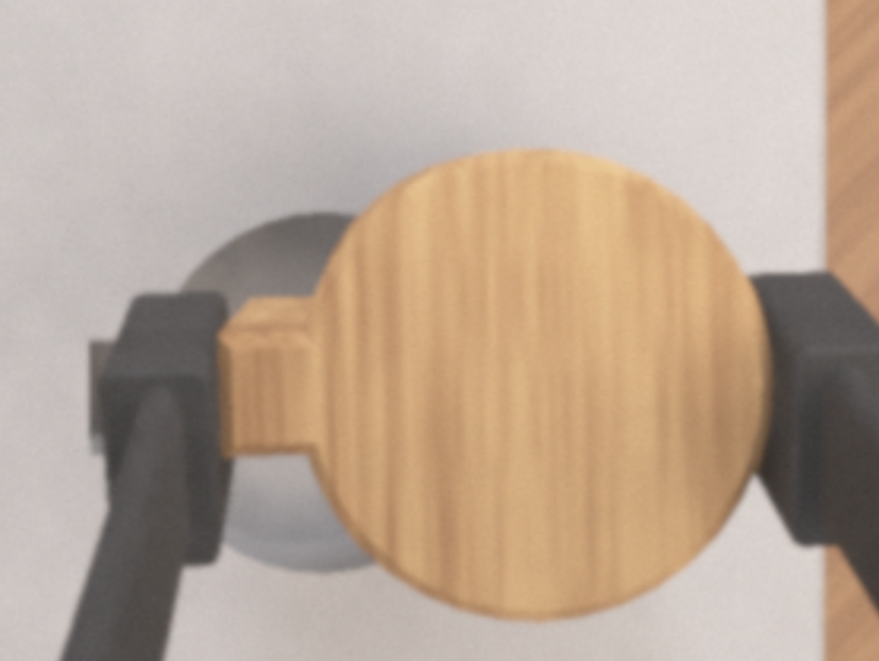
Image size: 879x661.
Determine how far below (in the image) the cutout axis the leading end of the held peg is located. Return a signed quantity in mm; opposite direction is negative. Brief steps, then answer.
Leading end at (494, 337), cutout at (326, 392)
Gap along the axis ≈ 20.1 mm
Pushed straight in, it lands at (454, 323)
Its miss has a component of 67.5 px toward the top of the picture
Scale that way ≈ 8.22 px/mm
Offset = 67.5 / 8.22 = 8.2 mm
Final answer: -8.2
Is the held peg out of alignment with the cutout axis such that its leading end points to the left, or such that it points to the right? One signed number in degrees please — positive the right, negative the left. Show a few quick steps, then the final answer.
Leading end at (494, 337)
30 mm back along its center line: (517, 365)
If it were straight, that would be at (572, 363)
The difference has a component of 54.1 px to the left
At about 10.22 px/mm, that's 54.1 / 10.22 = 5.3 mm
Its tail end leans asin(5.3 / 30) = 10° that way, so its leading end points to the right
Final answer: +10
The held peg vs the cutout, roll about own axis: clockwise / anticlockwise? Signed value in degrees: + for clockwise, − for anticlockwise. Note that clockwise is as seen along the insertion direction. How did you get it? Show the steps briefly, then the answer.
Across its leading end, its midline runs from (293, 343) to (696, 330)
Matched to the cutout, that would run from (293, 337) to (696, 336)
So it's rolled about 2° anticlockwise
Final answer: -2
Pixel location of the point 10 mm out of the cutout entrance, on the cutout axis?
(340, 402)
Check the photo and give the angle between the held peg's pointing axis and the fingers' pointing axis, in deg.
13°
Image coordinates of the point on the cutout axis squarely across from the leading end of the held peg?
(355, 413)
